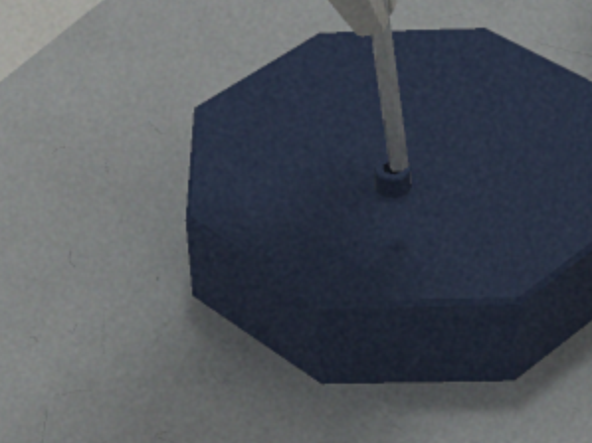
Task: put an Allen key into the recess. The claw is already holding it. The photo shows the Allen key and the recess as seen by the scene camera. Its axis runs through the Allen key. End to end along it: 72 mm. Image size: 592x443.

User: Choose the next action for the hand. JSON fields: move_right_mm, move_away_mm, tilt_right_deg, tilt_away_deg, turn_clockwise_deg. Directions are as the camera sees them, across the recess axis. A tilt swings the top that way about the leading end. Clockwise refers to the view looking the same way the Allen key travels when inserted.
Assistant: {"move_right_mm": -1.4, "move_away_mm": 14.7, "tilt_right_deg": 7, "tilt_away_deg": -3, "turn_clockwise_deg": 10}

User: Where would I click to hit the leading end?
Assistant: (399, 166)

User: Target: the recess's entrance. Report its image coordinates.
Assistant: (392, 167)

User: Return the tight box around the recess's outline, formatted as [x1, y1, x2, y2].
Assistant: [382, 161, 402, 174]

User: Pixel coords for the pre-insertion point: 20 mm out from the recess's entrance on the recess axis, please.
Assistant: (393, 97)

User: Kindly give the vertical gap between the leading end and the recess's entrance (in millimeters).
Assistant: 12 mm

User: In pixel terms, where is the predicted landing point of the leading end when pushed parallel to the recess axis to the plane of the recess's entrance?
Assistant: (398, 208)
